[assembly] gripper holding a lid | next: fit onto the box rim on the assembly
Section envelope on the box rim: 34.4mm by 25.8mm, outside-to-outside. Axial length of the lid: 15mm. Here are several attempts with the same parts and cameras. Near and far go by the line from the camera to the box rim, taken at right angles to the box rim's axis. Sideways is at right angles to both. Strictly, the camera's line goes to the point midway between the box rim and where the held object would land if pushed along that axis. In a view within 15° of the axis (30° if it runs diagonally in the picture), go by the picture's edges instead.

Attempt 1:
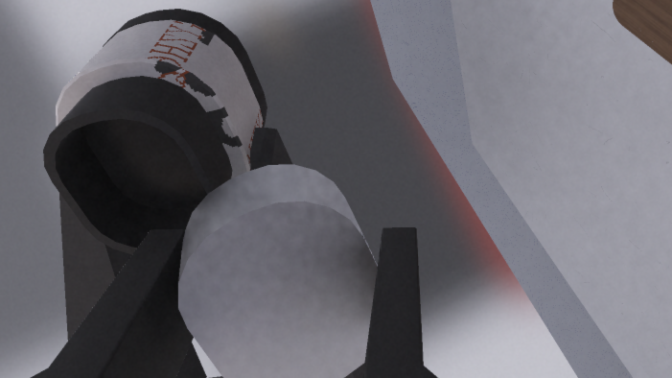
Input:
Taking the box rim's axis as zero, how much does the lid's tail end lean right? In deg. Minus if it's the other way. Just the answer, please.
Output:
8
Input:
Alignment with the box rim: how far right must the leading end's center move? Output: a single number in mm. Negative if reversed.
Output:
-29.1
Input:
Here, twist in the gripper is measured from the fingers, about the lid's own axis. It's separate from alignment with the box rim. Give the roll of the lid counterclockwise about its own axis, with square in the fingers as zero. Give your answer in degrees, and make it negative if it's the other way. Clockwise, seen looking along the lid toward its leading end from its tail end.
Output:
19
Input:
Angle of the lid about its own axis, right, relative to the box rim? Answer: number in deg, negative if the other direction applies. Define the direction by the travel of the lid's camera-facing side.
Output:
-5
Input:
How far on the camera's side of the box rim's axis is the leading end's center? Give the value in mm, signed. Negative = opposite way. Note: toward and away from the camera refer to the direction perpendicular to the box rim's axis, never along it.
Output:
-1.0
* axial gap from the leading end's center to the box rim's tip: 8.6 mm

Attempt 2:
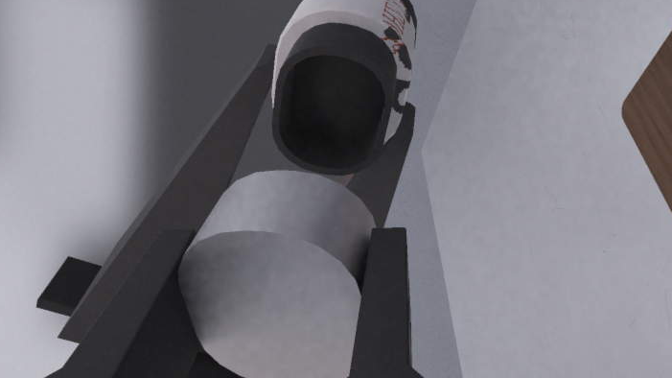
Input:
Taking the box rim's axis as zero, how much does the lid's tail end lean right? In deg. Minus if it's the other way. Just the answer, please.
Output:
-4
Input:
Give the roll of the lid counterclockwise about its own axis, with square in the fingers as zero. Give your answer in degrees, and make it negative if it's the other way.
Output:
0
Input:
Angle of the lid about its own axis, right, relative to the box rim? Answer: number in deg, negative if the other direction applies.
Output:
-14
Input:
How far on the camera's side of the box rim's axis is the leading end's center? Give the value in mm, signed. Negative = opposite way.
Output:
-12.5
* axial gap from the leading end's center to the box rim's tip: 29.0 mm

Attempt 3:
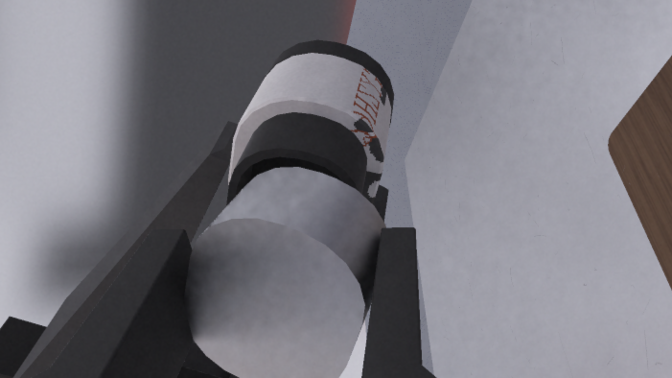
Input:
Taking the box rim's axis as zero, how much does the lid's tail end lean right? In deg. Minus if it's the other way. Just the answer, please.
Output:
-12
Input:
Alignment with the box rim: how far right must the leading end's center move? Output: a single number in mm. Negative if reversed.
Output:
-5.0
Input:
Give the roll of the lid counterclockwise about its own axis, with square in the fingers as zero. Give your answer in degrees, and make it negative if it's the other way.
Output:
-19
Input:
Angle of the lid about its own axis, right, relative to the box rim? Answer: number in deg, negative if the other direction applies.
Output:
2
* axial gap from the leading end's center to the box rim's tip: 8.1 mm

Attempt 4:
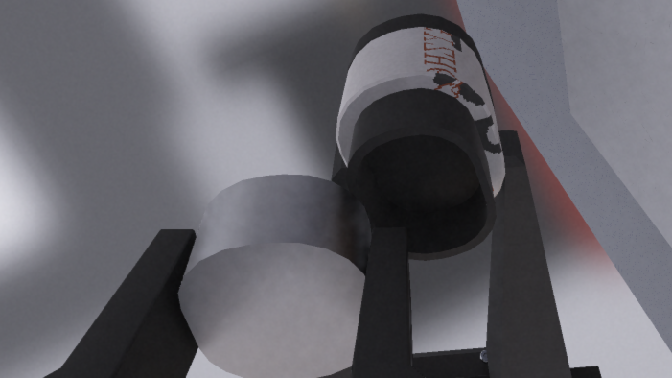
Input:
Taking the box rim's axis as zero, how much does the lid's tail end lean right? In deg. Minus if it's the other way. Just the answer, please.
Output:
5
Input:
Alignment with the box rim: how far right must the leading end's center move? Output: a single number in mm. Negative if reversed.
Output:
23.5
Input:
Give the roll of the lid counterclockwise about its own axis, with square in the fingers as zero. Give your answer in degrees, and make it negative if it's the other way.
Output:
0
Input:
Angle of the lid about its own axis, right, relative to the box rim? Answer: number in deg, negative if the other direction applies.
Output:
16
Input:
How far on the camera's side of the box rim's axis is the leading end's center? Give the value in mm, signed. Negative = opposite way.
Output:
-12.3
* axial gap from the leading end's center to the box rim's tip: 4.2 mm

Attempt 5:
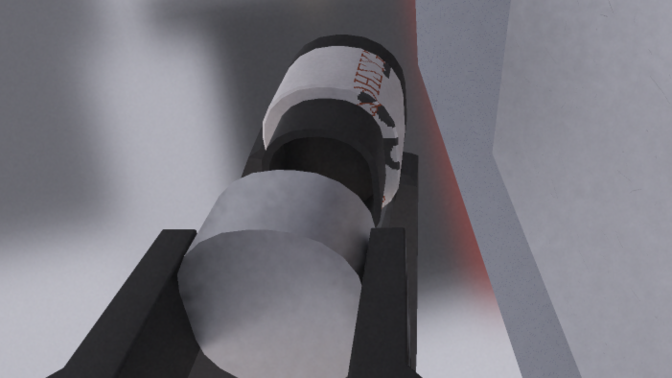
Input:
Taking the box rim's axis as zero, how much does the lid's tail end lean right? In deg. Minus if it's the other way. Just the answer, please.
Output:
-1
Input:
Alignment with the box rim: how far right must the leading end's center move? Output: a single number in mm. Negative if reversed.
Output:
1.3
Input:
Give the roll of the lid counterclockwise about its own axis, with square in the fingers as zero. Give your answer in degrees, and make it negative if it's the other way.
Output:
0
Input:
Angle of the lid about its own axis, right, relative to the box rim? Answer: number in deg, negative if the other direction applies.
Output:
0
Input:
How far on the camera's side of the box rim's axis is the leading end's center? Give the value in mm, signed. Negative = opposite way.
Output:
2.6
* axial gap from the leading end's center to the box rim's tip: 20.9 mm

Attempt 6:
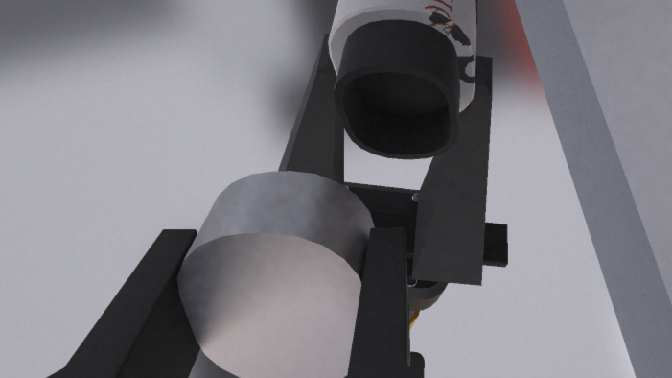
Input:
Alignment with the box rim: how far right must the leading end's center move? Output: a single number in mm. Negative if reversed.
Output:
15.1
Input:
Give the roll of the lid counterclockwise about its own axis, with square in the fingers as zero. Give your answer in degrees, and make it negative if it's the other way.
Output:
0
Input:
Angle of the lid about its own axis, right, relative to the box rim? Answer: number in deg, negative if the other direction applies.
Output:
3
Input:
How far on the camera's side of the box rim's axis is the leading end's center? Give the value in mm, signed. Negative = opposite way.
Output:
-7.6
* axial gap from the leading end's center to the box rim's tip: 29.7 mm

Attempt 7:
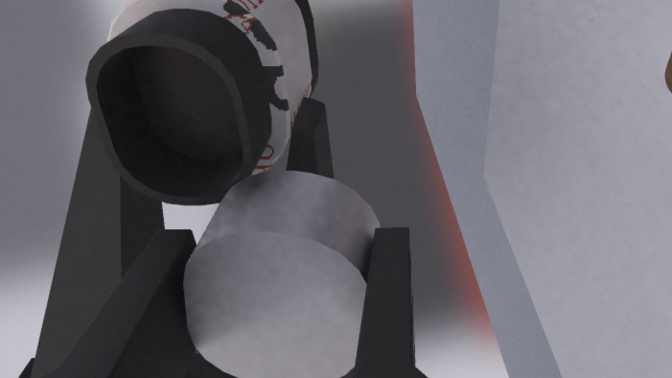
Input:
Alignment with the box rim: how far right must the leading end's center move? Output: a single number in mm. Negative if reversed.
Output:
-30.2
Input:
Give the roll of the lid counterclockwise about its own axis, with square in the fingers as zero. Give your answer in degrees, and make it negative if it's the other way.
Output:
-10
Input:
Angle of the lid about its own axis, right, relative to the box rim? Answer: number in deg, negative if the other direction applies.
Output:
10
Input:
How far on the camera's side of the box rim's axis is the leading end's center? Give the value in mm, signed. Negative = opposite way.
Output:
-12.4
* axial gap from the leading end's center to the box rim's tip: 2.1 mm

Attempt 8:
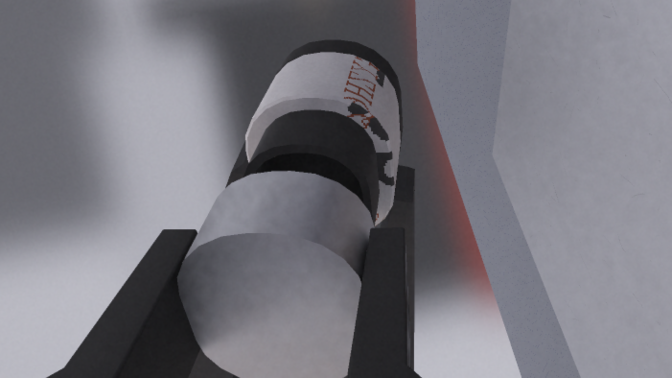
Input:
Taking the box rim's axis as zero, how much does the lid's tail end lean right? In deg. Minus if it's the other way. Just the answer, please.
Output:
0
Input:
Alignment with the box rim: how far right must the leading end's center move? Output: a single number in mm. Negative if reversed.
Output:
0.0
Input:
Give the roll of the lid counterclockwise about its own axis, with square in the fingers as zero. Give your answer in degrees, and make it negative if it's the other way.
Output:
0
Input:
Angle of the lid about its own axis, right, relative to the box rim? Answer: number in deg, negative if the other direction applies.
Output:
0
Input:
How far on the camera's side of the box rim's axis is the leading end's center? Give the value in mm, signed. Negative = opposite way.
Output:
0.0
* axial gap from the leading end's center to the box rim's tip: 11.0 mm
